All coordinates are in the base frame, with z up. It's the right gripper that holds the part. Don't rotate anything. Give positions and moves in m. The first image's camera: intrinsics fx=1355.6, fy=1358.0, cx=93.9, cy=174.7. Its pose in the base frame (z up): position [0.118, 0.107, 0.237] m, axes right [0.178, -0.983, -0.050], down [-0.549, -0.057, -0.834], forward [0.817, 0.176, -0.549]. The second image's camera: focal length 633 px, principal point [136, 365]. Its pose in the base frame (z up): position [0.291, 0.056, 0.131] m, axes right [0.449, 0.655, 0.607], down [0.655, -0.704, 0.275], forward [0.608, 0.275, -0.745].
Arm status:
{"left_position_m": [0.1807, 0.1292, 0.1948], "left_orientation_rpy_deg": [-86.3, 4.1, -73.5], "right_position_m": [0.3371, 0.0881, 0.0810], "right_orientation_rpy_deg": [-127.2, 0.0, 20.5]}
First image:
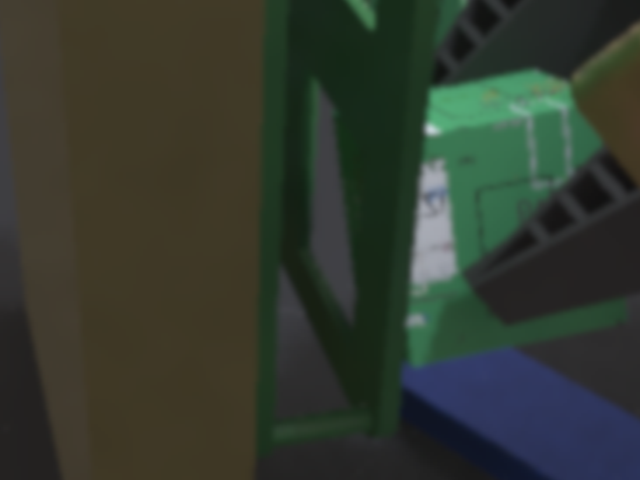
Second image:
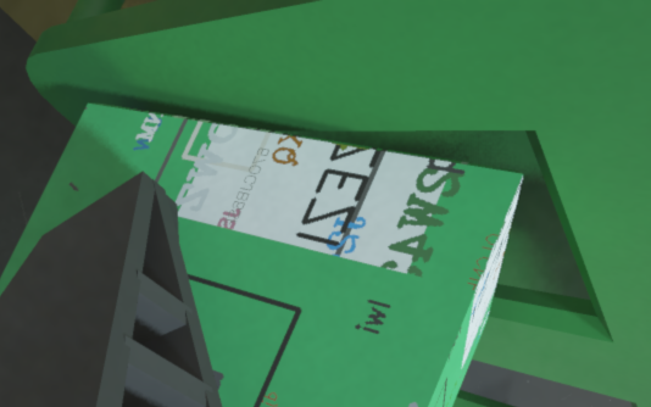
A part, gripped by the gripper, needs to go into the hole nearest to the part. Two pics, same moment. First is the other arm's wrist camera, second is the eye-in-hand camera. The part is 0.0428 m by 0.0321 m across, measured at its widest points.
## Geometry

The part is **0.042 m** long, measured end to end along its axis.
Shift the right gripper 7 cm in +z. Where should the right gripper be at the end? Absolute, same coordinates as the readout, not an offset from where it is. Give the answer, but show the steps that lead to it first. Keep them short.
Now at [0.3371, 0.0881, 0.0810]
Move by [0.0000, 0.0000, 0.0700]
x: 0.3371 + 0.0000 = 0.3371
y: 0.0881 + 0.0000 = 0.0881
z: 0.0810 + 0.0700 = 0.1510
Answer: [0.3371, 0.0881, 0.1510]
